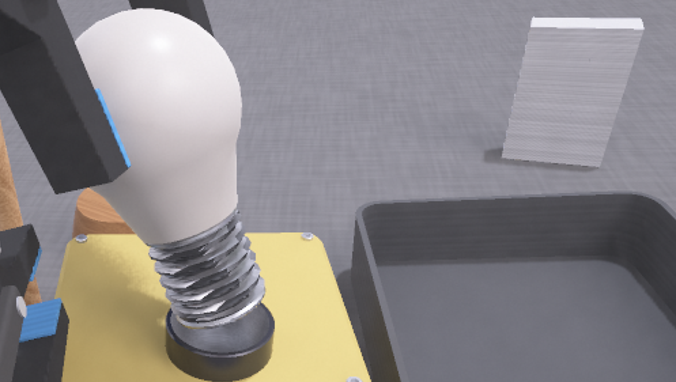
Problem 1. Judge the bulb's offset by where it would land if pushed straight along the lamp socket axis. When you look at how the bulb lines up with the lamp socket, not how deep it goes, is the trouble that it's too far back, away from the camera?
No
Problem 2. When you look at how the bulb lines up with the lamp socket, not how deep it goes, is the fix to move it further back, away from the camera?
Yes
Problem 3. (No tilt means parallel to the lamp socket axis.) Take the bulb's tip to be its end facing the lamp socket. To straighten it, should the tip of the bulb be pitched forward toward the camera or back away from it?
The tip should be pitched back away from the camera.
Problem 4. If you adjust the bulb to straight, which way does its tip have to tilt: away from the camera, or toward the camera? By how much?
Away from the camera, 9 degrees
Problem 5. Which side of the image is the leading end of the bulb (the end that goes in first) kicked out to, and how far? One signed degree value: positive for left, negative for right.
-21°
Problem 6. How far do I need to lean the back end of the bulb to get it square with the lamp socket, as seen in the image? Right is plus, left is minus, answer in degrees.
21°
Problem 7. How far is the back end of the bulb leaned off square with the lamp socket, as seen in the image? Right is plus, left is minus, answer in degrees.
-21°
